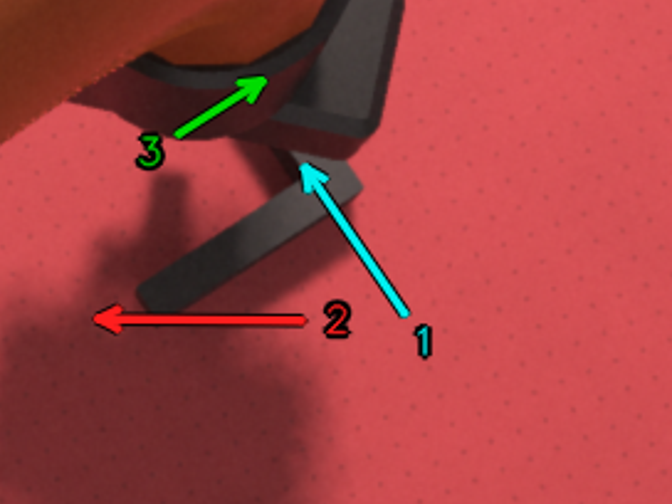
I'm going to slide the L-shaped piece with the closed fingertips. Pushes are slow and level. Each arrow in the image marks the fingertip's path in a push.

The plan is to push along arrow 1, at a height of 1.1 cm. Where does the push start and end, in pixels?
From (404, 313) to (305, 168)

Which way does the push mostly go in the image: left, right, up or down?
up

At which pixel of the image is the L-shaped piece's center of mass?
(259, 197)

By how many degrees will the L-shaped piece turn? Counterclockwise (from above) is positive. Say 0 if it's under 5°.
27
